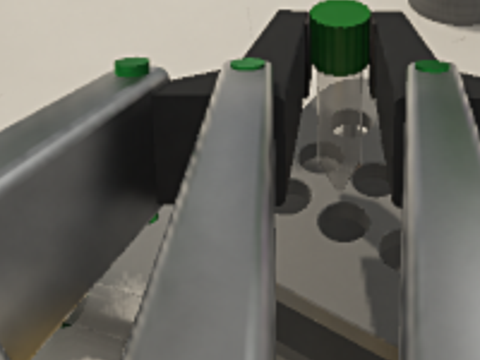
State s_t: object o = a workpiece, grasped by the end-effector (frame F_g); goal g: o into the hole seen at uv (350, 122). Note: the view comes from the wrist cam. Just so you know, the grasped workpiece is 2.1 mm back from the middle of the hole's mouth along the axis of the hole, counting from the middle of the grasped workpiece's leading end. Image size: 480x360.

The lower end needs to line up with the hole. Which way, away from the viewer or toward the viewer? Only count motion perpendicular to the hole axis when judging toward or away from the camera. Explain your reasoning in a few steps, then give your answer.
Lower end at (339,187), hole at (350,122)
Gap along the axis ≈ 2.1 mm
Pushed straight in, it lands at (339,193)
Its miss has a component of 70.7 px toward the viewer
Scale that way ≈ 2.67 px/mm
Offset = 70.7 / 2.67 = 26.5 mm
Answer: Away

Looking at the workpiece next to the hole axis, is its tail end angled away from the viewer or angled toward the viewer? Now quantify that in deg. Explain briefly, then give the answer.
Lower end at (339,187)
30 mm back along its center line: (339,84)
If it were straight, that would be at (340,87)
The difference has a component of 3.6 px away from the viewer
At about 2.79 px/mm, that's 3.6 / 2.79 = 1.3 mm
Its tail end leans asin(1.3 / 30) = 2° that way, so its lower end points toward the viewer
Answer: Away, 2°

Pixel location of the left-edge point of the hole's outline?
(329,122)

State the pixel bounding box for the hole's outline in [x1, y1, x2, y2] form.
[329, 109, 372, 136]

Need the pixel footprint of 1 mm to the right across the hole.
3.6

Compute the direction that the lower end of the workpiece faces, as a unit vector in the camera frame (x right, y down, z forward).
[0.00, 0.86, 0.51]
